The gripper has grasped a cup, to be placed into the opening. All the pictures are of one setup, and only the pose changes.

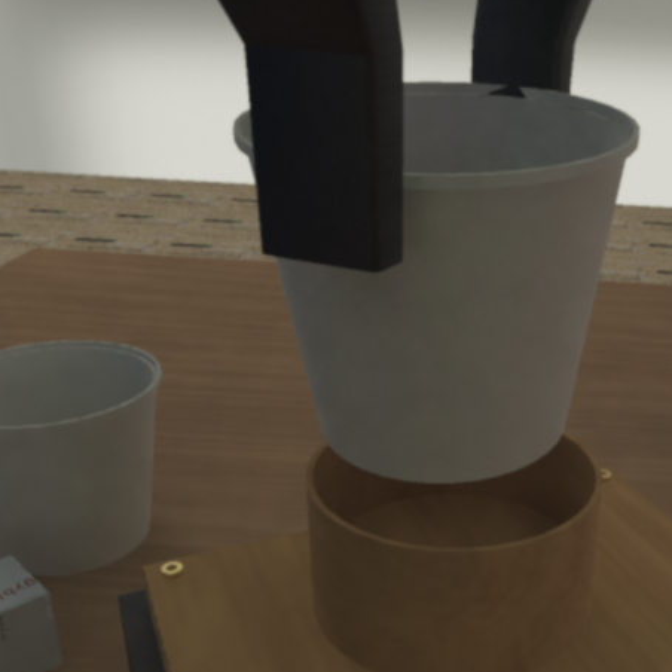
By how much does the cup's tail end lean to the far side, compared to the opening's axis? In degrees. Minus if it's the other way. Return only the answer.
-4
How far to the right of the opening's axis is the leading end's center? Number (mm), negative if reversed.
-2.5

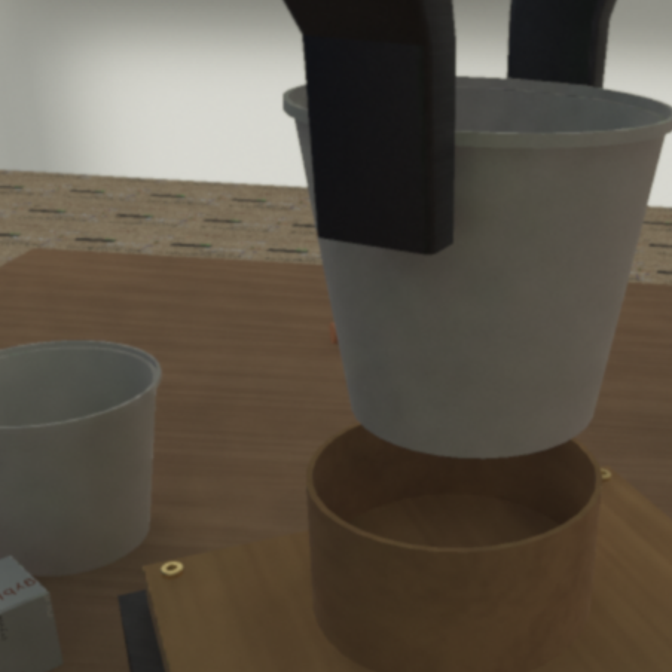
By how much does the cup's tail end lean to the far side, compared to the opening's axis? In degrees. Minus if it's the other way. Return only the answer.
0
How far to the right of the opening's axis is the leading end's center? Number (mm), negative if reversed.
3.2

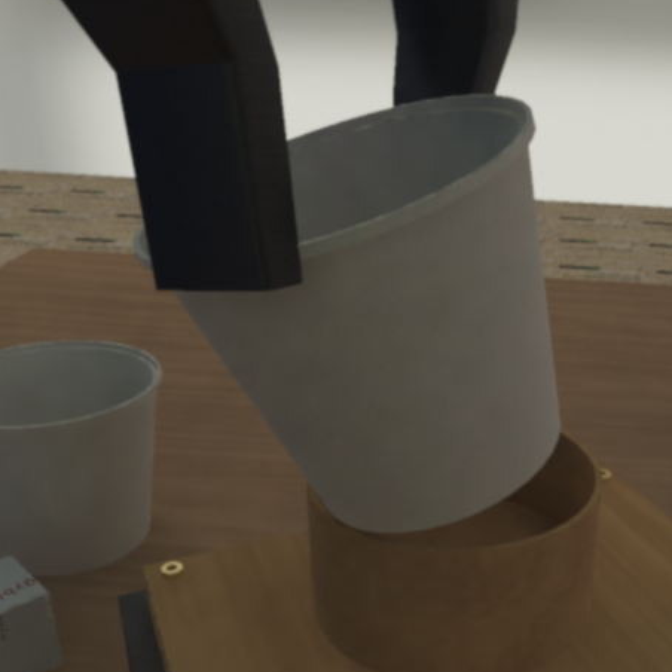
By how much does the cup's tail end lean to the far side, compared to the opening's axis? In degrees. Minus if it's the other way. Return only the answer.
-5
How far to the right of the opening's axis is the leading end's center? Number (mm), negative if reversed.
-3.2

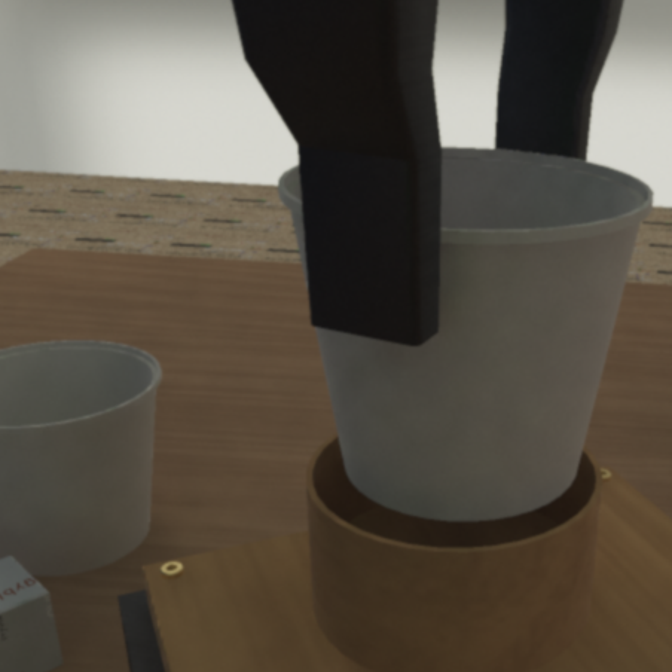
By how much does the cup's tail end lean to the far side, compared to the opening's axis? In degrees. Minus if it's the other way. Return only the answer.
0
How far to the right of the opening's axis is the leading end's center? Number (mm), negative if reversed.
1.2

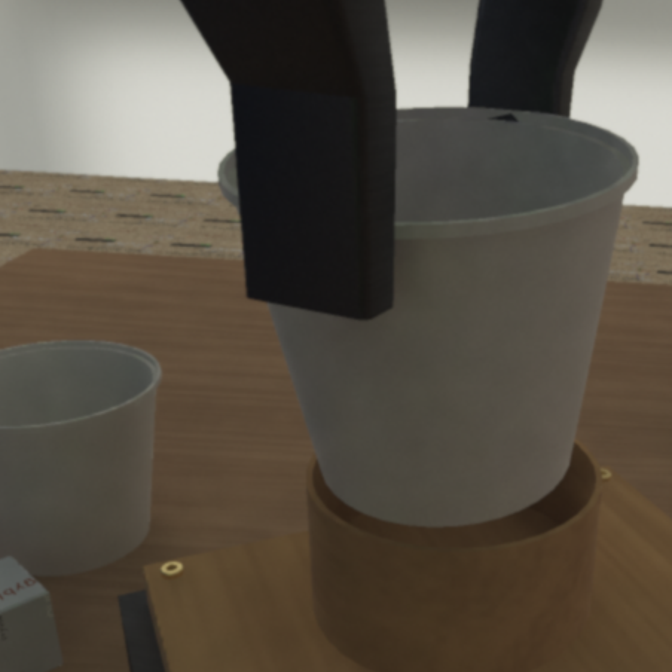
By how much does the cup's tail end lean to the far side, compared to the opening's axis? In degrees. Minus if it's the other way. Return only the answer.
-5
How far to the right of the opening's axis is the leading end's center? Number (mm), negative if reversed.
-1.9

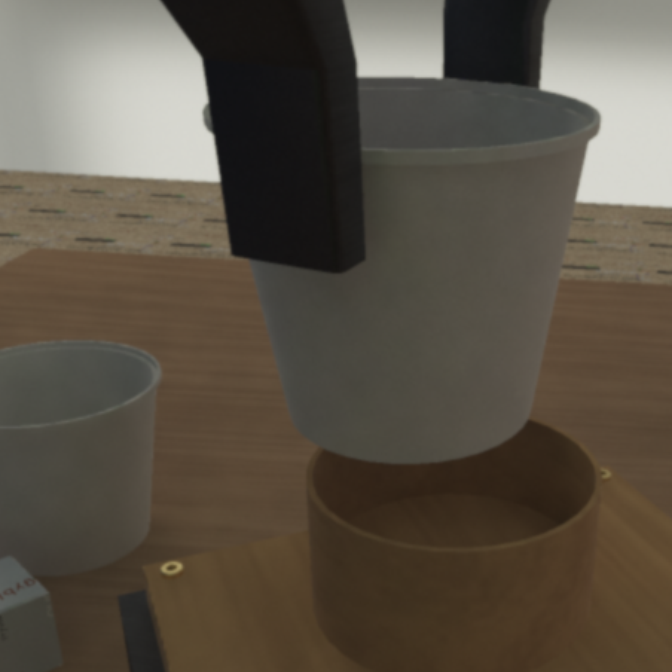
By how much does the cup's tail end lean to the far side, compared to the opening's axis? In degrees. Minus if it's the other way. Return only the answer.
-2
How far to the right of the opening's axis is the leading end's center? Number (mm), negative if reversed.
-9.0

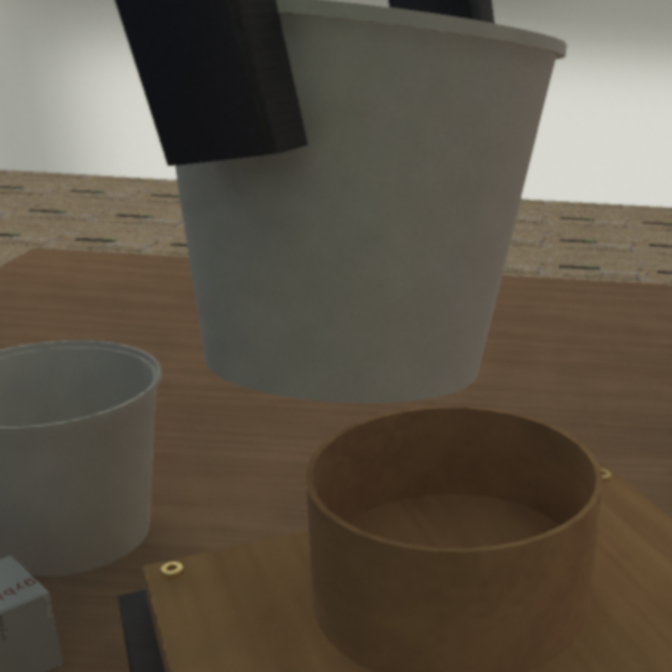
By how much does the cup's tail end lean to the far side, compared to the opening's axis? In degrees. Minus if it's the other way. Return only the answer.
8
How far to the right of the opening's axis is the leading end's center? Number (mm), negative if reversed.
-21.1

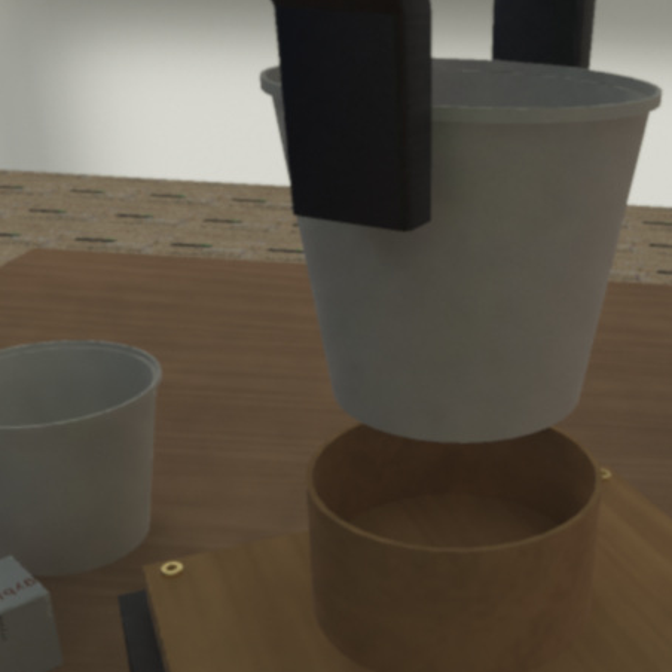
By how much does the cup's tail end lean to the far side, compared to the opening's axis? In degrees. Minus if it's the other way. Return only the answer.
0
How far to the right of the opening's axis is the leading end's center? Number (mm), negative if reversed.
0.0
